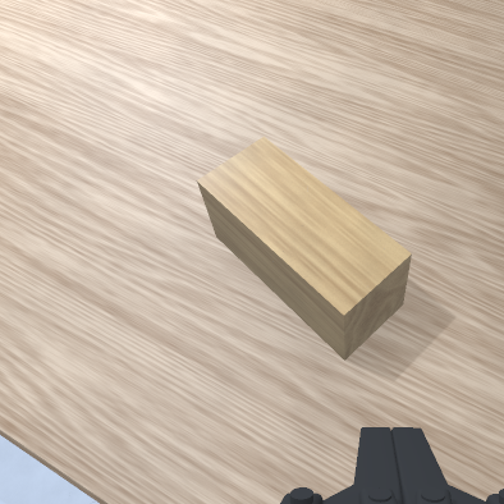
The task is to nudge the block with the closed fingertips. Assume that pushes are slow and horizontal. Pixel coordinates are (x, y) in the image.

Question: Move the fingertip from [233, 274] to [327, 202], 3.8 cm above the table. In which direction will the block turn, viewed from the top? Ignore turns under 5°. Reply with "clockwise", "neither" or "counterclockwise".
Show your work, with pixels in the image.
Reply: In the image, it goes mostly right.
The center of mass is at [302, 244]. Projected to the push's height, it's at [301, 235].
The push's line passes above the center of mass.
Pushing right, above the center of mass, turns it clockwise.
Answer: clockwise
